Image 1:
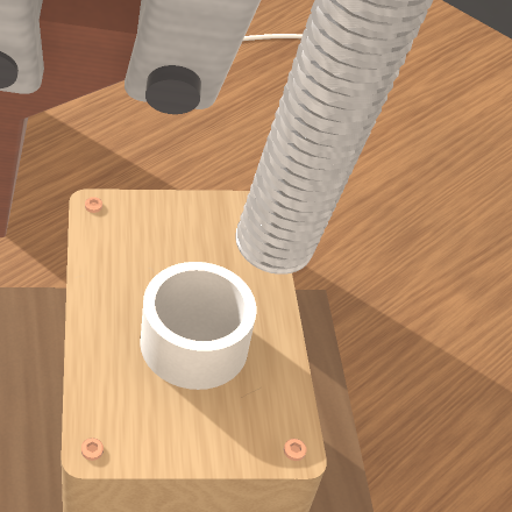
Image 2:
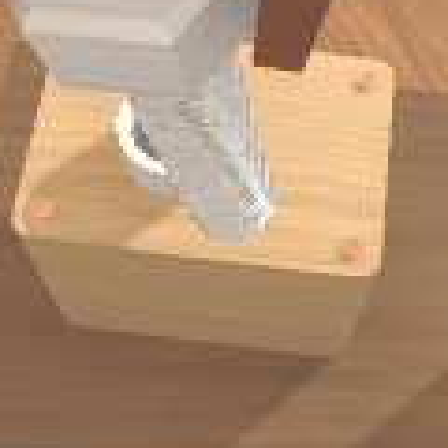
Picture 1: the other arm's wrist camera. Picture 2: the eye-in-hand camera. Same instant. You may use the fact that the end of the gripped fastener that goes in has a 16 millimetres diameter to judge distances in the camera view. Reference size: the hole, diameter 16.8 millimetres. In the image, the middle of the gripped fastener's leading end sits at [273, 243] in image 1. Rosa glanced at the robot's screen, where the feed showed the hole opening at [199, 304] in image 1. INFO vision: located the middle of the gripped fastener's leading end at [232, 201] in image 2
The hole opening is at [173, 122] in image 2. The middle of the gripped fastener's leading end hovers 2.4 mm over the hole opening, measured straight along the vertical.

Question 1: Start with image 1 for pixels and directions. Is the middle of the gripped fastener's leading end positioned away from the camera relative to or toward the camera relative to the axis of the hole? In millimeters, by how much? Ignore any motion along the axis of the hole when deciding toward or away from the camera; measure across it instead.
Away, 16.7 mm
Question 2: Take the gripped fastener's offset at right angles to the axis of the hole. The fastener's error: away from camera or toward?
Away from the camera.
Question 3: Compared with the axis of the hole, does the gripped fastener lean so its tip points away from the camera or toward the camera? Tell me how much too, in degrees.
Away, 5°
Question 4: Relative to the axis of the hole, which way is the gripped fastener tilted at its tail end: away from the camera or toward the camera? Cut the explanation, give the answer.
Toward
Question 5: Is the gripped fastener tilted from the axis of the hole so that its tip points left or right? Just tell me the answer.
Left
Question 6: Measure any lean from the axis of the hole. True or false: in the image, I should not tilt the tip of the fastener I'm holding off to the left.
True
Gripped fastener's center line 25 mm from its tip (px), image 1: [308, 158]
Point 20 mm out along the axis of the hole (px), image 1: [210, 231]
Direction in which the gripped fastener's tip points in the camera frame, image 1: [-0.11, 0.61, 0.79]
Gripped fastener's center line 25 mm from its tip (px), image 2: [215, 158]
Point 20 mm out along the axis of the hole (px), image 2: [167, 75]
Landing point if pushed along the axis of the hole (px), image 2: [232, 206]
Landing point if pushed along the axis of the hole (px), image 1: [272, 251]
